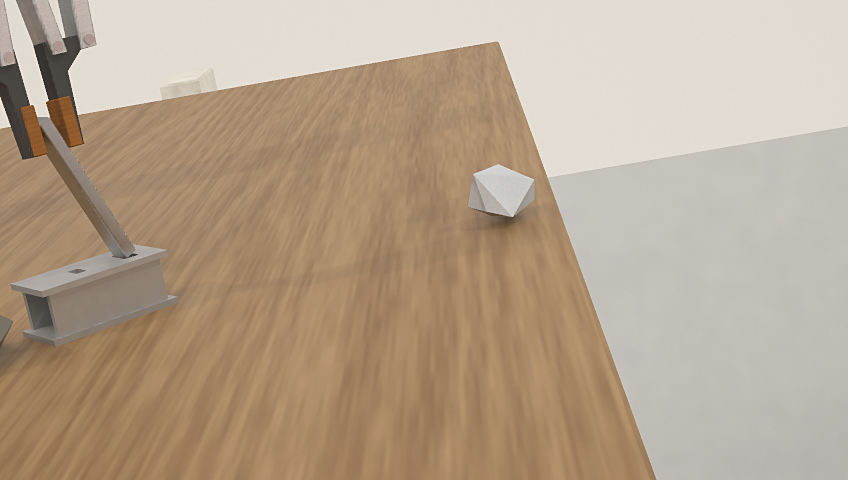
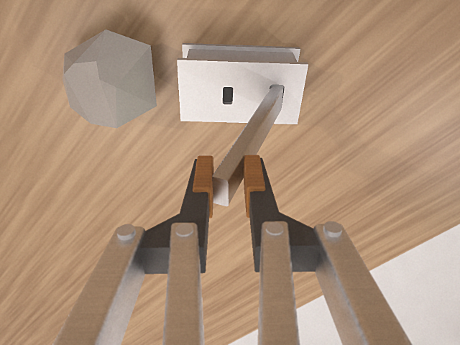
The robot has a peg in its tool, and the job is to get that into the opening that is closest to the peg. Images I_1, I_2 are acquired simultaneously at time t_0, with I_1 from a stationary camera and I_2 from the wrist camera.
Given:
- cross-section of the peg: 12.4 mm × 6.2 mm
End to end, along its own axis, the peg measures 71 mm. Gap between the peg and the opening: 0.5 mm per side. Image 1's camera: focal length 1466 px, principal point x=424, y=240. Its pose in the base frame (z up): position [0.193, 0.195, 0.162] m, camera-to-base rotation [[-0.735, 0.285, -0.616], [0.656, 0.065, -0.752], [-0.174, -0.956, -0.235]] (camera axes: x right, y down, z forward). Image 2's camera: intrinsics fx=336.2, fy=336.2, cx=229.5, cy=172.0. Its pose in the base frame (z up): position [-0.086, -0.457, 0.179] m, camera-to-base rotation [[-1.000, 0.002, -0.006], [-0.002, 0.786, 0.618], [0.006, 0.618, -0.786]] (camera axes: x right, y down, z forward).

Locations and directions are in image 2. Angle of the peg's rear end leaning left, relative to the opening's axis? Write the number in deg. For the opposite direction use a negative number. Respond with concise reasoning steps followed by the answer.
Leading end at x=276, y=99
50 mm back along its center line: x=241, y=156
If it were straight, that would be at x=291, y=158
The difference has a component of 48.0 px left
At about 2.64 px/mm, that's 48.0 / 2.64 = 18.2 mm
Its rear end leans asin(18.2 / 50) = 21° that way, so its leading end points right
Answer: 21
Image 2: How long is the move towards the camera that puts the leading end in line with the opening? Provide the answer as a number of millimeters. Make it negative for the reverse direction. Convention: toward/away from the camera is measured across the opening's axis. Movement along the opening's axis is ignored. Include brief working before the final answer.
Image 2: leading end at x=276, y=99, opening at x=275, y=97
Image 1: leading end at x=124, y=252, opening at x=124, y=255
Let g be the gap along the axis, d the offset away from image 2's camera, and s the offset to the right in image 2
s ≈ 0.0 mm
In image 2 it looks 0.8 mm out along the axis: 0.45 g + 0.89 d = 0.8
In image 1 it looks 1.4 mm out along the axis: 0.98 g - 0.14 d + 0.15 s = 1.4
Solving: g = 1.5 mm, d = 0.2 mm
Answer: 0.2
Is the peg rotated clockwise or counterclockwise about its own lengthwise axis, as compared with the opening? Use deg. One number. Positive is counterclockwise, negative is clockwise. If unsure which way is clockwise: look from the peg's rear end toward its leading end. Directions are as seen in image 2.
3
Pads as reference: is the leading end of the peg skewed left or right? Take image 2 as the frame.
Right
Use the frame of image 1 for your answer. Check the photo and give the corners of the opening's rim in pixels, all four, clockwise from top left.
x=110, y=256, x=124, y=251, x=139, y=254, x=124, y=259
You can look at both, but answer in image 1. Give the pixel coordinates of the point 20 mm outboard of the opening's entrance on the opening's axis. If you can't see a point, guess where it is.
x=114, y=212
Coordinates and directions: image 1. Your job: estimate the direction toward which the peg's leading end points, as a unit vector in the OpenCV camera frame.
[0.41, 0.78, 0.47]
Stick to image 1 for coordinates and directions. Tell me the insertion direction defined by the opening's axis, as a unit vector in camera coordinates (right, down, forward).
[0.17, 0.96, 0.23]
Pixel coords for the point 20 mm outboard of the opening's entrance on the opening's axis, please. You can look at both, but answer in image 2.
x=280, y=117
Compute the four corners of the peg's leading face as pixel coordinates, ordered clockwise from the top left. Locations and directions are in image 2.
x=270, y=86, x=283, y=88, x=281, y=111, x=269, y=109
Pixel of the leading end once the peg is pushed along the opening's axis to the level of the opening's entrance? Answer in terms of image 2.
x=275, y=97
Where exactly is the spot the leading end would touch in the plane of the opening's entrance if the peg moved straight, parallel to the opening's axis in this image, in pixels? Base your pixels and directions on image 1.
x=125, y=255
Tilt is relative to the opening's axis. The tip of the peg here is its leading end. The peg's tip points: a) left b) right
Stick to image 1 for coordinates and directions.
b
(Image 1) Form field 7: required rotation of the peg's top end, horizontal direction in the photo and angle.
Right, 18°
